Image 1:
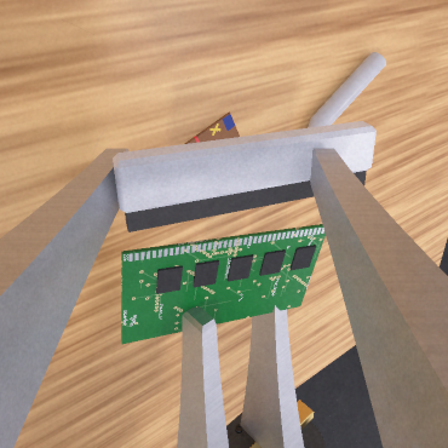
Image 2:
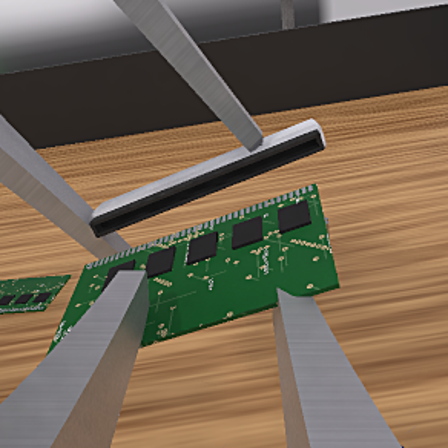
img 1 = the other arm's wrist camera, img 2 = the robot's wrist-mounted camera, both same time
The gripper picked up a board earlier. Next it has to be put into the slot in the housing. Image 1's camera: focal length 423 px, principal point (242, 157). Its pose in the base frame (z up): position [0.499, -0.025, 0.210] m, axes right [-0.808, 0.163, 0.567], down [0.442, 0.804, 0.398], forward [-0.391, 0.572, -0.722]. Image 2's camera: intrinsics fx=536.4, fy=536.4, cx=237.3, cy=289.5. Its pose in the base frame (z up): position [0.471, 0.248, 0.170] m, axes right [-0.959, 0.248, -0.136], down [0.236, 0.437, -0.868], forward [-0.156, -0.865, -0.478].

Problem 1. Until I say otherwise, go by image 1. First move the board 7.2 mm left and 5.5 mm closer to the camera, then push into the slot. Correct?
No. That move goes the wrong way. Swing the board's back end 9° right and 9° closer to the camera, pivoting on its leading end. Shift the board 7.2 mm right and 5.5 mm closer to the camera. Then guide it straight in.
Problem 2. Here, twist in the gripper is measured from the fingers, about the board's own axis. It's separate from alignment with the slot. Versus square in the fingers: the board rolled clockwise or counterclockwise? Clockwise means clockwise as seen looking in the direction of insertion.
Counterclockwise
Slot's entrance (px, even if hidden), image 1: (254, 203)
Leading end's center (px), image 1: (234, 237)
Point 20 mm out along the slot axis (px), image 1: (254, 252)
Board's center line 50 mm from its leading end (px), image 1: (217, 321)
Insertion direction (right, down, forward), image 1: [0.00, -0.92, -0.39]
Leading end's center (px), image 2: (195, 228)
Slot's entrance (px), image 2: (203, 187)
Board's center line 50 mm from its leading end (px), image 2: (178, 332)
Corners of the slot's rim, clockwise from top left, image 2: (94, 225), (315, 138), (318, 147), (99, 233)
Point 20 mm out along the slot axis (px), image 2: (198, 203)
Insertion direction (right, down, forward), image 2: [0.01, -0.41, 0.91]
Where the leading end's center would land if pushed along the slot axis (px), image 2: (199, 212)
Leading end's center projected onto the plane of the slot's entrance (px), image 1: (234, 196)
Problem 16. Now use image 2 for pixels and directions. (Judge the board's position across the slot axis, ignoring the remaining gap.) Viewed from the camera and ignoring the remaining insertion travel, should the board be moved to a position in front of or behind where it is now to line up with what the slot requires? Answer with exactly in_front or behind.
in_front
